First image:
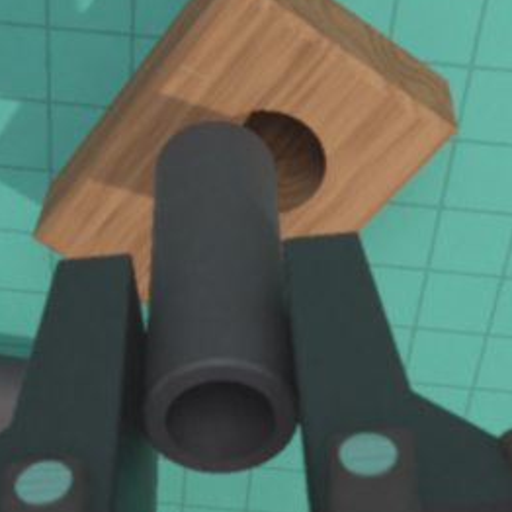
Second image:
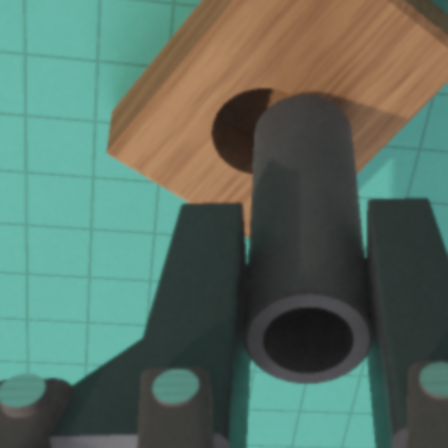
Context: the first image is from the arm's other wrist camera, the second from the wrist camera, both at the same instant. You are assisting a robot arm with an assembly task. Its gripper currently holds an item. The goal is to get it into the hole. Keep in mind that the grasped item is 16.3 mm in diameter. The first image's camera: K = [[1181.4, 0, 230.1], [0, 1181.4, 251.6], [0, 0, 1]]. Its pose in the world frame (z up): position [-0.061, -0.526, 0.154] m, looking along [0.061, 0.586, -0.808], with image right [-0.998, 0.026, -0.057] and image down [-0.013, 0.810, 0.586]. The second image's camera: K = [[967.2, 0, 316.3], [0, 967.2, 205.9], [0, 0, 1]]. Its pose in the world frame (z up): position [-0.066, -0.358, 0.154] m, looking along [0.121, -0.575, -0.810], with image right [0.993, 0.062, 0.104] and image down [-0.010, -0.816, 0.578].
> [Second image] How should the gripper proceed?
Swing the item's back end 4.6° right, pivoting on its tip. Move the item 6.7 mm left and 0.9 mm towards the camera. Then slide it straight in.
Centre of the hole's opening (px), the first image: (264, 164)
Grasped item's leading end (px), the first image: (214, 172)
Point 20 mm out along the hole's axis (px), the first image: (259, 249)
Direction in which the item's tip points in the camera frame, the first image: [-0.02, -0.58, 0.81]
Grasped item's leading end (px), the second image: (303, 137)
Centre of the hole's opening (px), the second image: (262, 132)
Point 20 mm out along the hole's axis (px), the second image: (270, 201)
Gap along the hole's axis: 2.0 mm
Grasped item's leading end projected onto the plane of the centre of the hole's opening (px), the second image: (302, 131)
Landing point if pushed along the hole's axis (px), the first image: (215, 165)
